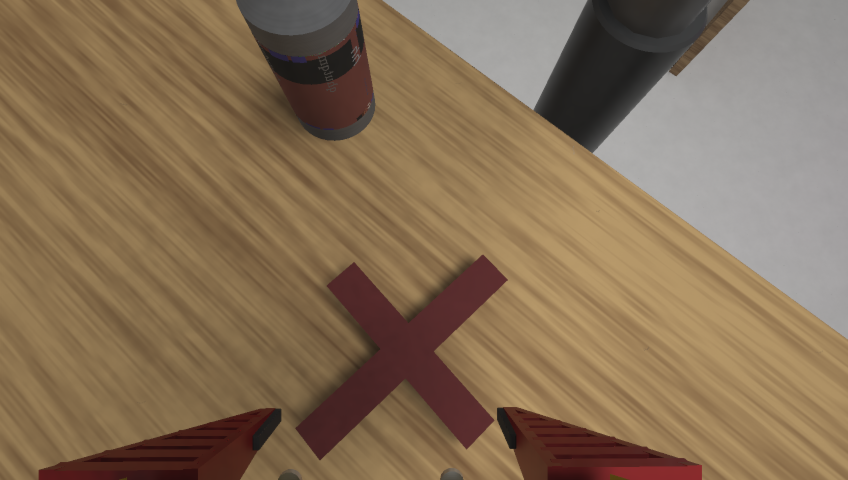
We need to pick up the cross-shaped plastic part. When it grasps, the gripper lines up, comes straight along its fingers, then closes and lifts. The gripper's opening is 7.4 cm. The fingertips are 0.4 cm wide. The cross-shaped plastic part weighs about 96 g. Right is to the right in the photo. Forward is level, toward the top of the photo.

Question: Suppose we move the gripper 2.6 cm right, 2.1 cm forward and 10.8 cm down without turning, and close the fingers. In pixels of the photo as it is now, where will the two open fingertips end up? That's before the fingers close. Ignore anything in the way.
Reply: (385, 347) and (502, 347)

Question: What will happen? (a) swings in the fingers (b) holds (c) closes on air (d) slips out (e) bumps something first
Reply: e

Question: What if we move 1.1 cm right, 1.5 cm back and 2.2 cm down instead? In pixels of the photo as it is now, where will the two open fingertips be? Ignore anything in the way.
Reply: (326, 446) and (516, 445)

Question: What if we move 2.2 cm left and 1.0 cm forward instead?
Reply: (221, 383) and (433, 382)

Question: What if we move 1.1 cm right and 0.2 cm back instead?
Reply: (313, 420) and (528, 419)

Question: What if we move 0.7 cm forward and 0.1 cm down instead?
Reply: (285, 391) and (495, 390)

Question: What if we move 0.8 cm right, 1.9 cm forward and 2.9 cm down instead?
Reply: (327, 354) and (499, 353)

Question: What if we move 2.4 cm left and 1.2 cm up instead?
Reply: (190, 421) and (427, 420)

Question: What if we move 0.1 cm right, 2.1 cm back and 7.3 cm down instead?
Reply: (328, 433) and (472, 432)

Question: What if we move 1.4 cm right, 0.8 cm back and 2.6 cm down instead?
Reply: (336, 424) and (518, 423)
